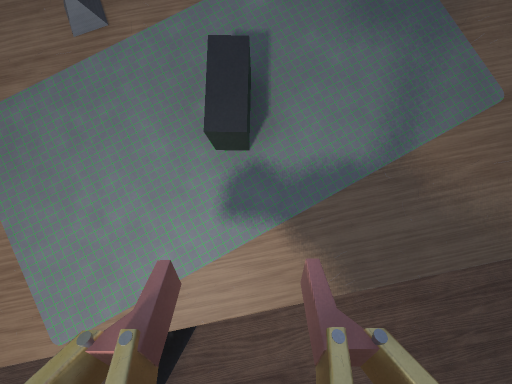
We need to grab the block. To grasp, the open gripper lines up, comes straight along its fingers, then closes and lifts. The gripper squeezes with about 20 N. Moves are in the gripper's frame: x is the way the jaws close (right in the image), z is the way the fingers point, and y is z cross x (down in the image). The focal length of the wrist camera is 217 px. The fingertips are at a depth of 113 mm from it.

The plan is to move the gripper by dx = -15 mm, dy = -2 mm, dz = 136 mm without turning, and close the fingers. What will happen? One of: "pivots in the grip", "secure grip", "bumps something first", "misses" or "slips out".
secure grip
